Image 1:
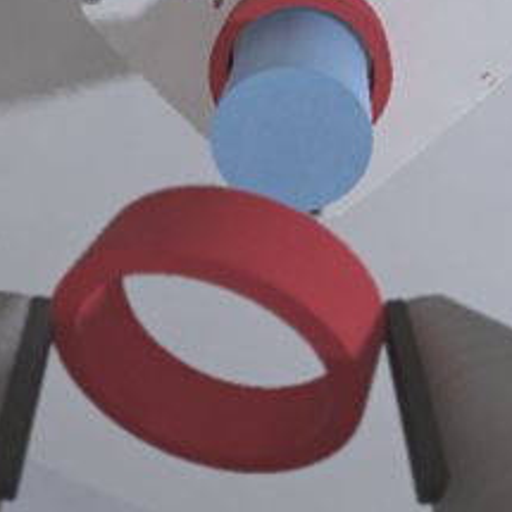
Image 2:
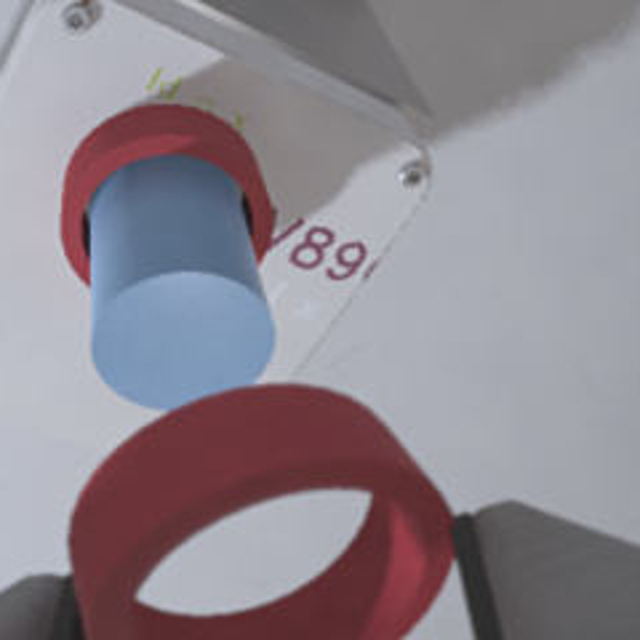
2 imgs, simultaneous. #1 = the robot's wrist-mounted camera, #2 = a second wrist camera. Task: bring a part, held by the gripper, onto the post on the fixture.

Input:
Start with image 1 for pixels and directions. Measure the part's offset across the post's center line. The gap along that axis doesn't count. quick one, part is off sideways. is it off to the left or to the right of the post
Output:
to the left
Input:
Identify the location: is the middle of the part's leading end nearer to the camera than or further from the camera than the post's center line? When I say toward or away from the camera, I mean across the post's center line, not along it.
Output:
Further
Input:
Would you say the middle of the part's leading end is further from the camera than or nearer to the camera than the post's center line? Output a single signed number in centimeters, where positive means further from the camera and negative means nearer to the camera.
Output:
0.51
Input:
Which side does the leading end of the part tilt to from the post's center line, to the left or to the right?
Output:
Right
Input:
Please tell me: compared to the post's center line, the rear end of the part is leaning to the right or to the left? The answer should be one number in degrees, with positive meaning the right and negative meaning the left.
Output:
-11
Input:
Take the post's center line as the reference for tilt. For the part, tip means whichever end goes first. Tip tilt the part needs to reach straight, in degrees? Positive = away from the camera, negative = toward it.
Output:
+7°
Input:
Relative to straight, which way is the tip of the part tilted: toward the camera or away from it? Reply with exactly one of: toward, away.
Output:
toward
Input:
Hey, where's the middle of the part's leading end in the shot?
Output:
(234, 305)
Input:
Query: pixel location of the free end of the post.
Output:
(291, 143)
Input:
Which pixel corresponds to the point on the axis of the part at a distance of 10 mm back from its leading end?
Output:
(200, 370)
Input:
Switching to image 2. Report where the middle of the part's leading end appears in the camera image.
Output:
(241, 522)
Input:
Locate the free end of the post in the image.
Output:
(183, 346)
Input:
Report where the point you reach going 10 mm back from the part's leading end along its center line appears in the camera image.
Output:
(280, 599)
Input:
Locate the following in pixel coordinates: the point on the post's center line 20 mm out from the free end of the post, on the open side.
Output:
(202, 469)
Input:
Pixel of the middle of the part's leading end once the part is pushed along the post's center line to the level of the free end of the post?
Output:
(201, 310)
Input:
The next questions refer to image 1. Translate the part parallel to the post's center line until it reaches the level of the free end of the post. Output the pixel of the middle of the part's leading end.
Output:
(263, 171)
